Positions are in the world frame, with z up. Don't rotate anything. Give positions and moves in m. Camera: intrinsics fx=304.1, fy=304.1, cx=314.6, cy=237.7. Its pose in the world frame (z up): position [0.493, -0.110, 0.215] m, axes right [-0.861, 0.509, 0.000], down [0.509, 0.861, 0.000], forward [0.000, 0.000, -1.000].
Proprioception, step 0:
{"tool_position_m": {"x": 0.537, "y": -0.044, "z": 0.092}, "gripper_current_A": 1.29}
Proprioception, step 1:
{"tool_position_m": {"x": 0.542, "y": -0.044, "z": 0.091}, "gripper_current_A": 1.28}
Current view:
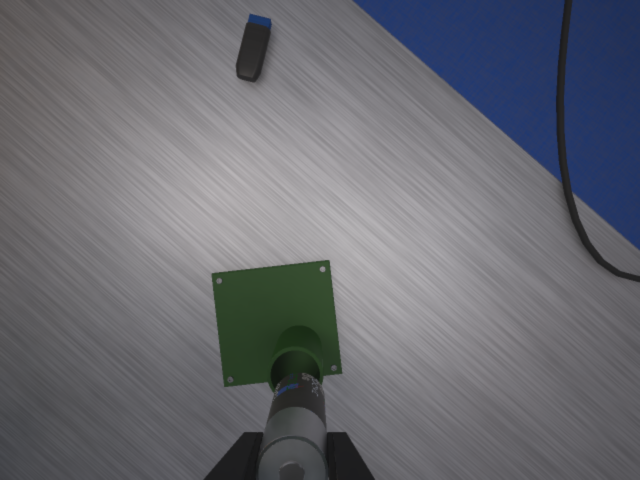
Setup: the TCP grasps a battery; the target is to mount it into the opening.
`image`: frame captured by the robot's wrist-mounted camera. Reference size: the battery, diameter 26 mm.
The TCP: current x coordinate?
0.542 m
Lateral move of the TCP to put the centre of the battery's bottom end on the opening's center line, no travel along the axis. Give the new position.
{"x": 0.541, "y": -0.051, "z": 0.091}
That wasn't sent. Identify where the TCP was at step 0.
{"x": 0.537, "y": -0.044, "z": 0.092}
